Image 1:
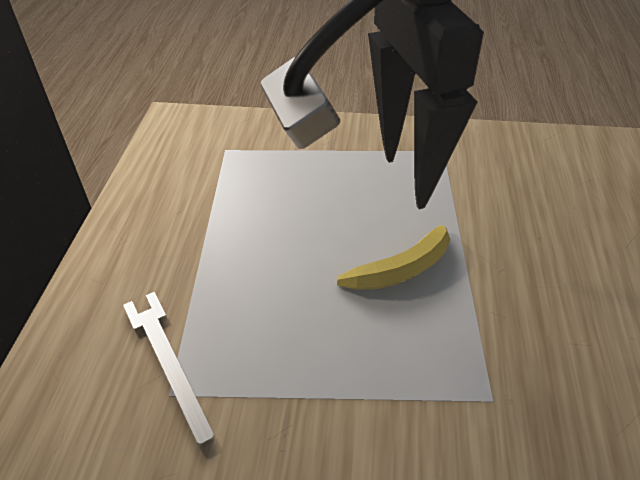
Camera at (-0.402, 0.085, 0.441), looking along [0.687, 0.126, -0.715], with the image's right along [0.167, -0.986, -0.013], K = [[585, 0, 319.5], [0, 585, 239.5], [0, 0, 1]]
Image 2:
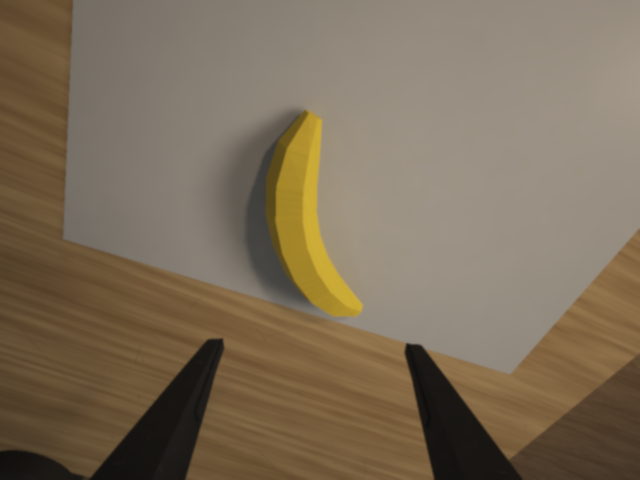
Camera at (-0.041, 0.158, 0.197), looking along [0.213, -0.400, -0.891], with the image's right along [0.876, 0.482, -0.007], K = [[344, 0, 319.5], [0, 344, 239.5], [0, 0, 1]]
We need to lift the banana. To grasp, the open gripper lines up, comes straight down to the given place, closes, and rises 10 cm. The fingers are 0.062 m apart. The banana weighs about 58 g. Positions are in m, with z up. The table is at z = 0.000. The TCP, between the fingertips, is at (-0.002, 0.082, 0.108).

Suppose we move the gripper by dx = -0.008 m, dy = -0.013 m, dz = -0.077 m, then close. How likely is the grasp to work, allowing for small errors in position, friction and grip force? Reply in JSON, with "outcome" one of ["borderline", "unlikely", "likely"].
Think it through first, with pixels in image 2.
Open fingertips: (236, 252) and (348, 255)
Their height above the table: 0.031 m
Way in: clear.
Between the pads: nothing. They close 0.006 m short of it.
Answer: {"outcome": "unlikely"}

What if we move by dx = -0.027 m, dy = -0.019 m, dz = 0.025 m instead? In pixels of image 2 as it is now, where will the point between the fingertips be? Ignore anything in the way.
(197, 419)

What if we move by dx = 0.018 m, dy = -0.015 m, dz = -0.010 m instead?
(338, 368)

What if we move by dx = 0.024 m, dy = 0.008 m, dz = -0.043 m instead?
(372, 284)

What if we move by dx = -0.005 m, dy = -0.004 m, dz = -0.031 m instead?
(300, 293)

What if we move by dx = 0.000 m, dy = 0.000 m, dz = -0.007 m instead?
(315, 330)

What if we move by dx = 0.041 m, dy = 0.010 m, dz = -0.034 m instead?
(409, 309)

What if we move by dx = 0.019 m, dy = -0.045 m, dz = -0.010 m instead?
(304, 412)
